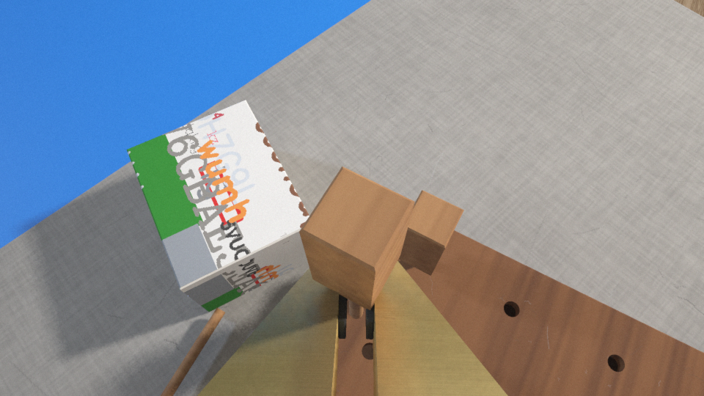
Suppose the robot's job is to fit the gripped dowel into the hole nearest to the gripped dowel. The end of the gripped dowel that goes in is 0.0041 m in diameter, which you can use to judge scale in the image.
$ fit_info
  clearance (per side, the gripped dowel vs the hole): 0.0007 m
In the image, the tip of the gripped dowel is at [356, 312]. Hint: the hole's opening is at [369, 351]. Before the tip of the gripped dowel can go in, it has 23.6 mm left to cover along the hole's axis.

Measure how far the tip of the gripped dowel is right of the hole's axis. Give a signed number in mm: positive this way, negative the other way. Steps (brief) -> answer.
Tip at [356, 312], hole at [369, 351]
Gap along the axis ≈ 23.6 mm
Pushed straight in, it lands at [356, 327]
Its miss has a component of 13.6 px left
Scale that way ≈ 2.92 px/mm
Offset = 13.6 / 2.92 = 4.7 mm
Final answer: -4.7

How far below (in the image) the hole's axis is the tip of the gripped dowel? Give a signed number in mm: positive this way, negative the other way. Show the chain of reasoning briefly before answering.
Tip at [356, 312], hole at [369, 351]
Gap along the axis ≈ 23.6 mm
Pushed straight in, it lands at [356, 327]
Its miss has a component of 24.2 px up in the image
Scale that way ≈ 3.02 px/mm
Offset = 24.2 / 3.02 = 8.0 mm
Final answer: -8.0

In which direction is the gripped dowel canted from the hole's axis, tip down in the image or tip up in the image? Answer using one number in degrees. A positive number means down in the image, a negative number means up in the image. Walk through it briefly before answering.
Tip at [356, 312]
50 mm back along its center line: [357, 257]
If it were straight, that would be at [357, 257]
The difference has a component of 0.0 px up in the image
At about 4.72 px/mm, that's 0.0 / 4.72 = 0.0 mm
Its top leans asin(0.0 / 50) = 0° that way
Final answer: 0

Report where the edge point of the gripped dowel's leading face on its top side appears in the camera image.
[356, 305]

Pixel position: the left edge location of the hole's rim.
[361, 351]

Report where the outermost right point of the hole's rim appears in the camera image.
[378, 351]

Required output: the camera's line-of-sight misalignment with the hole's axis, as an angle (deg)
8 degrees

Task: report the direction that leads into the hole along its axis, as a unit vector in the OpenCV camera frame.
[0.00, 0.44, 0.90]

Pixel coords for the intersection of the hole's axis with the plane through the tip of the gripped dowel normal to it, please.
[372, 339]
